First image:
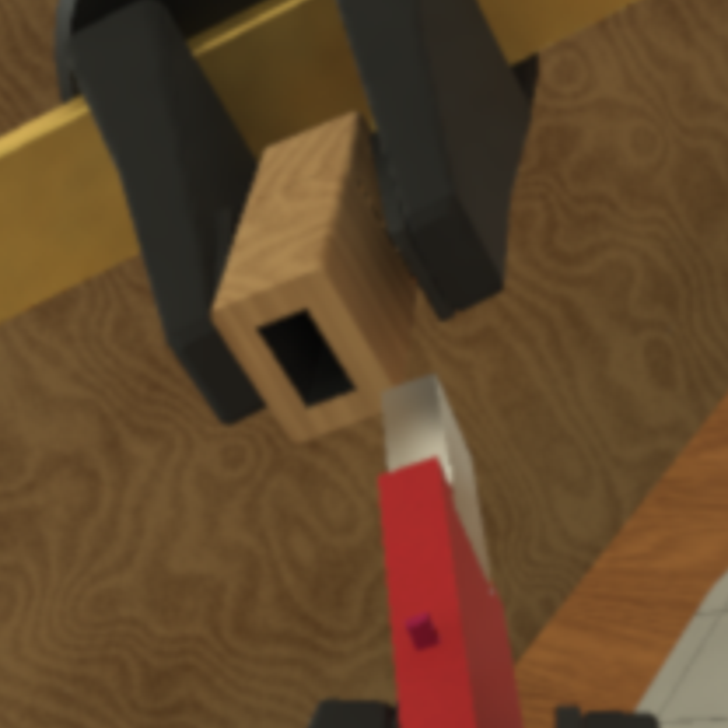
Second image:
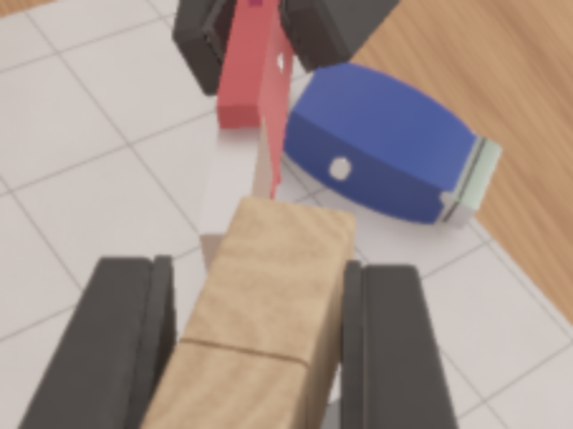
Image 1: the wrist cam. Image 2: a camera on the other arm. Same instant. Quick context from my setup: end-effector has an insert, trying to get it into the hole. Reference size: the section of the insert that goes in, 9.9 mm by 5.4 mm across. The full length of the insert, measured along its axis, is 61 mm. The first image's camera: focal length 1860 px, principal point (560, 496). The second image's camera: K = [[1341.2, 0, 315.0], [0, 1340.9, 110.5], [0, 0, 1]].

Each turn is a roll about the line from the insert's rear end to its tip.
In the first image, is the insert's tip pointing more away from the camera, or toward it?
Away

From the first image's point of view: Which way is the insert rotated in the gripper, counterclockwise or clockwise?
Counterclockwise

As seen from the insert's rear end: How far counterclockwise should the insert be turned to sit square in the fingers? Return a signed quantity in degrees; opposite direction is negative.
-19

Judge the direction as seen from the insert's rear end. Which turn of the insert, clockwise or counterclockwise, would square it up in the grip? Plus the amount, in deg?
19 degrees clockwise

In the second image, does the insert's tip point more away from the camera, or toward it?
Toward

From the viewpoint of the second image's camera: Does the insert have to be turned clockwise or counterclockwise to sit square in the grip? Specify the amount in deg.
19 degrees counterclockwise
